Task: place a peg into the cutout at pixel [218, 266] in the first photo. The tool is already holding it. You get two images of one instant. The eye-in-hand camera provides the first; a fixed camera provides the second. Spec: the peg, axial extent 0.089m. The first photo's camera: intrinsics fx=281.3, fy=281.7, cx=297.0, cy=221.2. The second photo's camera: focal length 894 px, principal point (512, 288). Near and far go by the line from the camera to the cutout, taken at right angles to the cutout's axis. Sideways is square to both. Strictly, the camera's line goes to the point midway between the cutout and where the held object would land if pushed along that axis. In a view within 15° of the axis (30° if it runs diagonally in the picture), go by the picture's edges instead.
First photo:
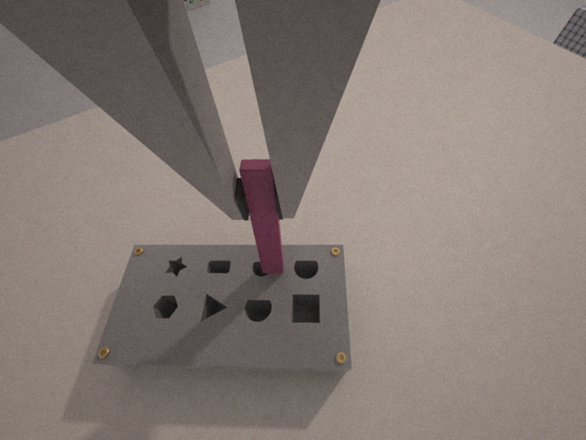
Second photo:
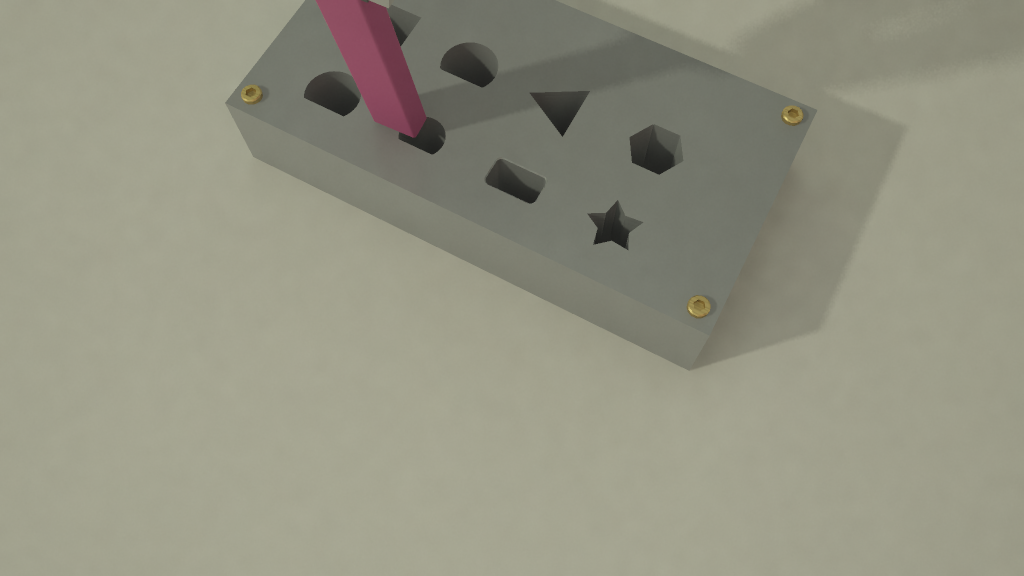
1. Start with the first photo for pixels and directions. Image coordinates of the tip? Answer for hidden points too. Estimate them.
(273, 268)

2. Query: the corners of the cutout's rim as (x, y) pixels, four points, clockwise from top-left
(208, 260), (230, 260), (228, 273), (206, 273)

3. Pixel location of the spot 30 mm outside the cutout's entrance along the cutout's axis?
(203, 247)

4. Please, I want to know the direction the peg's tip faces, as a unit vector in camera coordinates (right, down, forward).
[0.01, 0.61, 0.79]

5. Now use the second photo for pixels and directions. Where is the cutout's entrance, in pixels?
(515, 180)

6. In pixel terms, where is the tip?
(400, 119)

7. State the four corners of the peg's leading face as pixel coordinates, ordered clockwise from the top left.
(386, 103), (424, 118), (414, 136), (376, 120)

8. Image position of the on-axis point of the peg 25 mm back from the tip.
(379, 70)

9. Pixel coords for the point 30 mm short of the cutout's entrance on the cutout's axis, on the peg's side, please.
(515, 116)

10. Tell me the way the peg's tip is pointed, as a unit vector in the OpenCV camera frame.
[0.09, 0.31, 0.95]

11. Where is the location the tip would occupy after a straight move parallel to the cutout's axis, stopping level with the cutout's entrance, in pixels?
(400, 121)

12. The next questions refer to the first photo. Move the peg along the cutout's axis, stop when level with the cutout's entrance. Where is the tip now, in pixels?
(273, 269)

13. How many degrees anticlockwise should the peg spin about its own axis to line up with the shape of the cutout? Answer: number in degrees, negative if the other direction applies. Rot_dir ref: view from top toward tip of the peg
-1.6

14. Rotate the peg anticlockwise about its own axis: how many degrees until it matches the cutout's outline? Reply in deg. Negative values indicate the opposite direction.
-1.6

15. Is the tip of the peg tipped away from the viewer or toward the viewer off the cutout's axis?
toward

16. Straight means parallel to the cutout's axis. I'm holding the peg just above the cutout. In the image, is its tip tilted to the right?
No

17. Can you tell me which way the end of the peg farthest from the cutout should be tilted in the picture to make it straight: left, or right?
Left

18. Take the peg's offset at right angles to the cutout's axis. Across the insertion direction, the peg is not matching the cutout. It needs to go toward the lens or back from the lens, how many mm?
Back from the lens, 20.9 mm.

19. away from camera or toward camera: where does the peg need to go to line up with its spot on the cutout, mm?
away from camera, 20.9 mm

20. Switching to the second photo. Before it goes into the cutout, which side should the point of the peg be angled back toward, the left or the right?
It should be angled back toward the left.

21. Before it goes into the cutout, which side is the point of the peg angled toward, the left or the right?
It's angled toward the right.
